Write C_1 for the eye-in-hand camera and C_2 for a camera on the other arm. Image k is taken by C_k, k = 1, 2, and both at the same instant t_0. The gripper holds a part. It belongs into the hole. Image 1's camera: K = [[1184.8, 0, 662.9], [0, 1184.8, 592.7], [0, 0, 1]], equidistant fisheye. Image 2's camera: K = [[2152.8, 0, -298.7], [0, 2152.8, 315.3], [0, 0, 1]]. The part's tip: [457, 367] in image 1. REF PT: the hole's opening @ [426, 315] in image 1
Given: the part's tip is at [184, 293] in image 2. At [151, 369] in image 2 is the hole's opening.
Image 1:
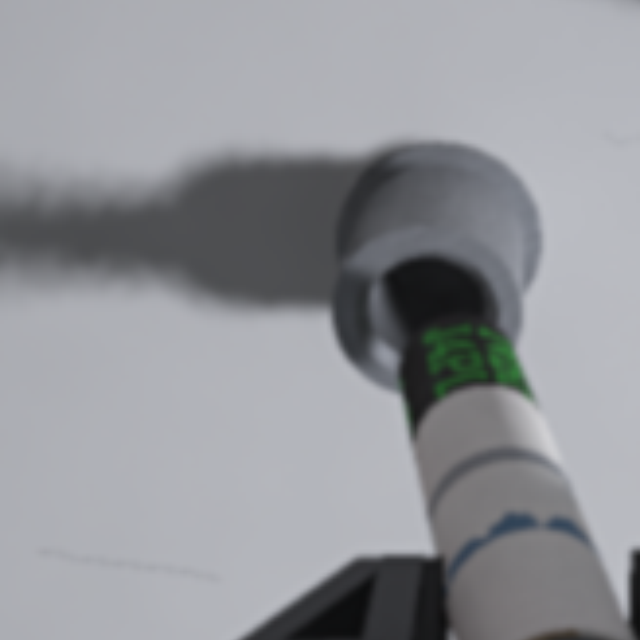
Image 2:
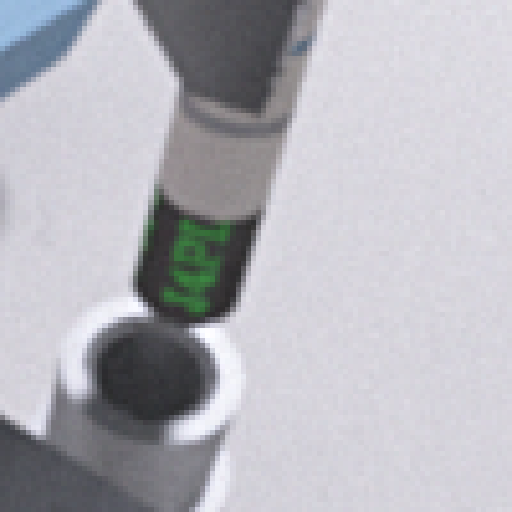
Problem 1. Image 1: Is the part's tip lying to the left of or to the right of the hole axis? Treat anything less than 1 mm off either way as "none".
Right
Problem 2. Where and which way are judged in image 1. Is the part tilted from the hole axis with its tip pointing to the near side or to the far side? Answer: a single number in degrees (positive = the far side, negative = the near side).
3.9
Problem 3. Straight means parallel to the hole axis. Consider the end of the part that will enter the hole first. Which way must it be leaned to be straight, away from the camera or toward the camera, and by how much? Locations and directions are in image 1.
Toward the camera, 3.9°
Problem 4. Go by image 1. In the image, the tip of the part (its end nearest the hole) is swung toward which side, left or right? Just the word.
left
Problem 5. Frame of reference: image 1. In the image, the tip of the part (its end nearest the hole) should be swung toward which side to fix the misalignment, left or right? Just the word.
right
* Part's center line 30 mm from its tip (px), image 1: [518, 564]
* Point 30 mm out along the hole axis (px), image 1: [399, 499]
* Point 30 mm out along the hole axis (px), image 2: [205, 176]
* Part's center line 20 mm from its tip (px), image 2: [227, 132]
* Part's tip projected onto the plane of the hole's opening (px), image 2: [168, 348]
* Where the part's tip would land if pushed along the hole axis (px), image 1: [461, 320]
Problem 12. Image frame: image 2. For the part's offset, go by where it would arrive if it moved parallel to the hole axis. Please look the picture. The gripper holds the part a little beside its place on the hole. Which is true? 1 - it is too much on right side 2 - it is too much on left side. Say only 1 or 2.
1
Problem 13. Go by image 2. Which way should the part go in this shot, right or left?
It should go left.
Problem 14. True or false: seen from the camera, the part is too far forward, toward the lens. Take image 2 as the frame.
False
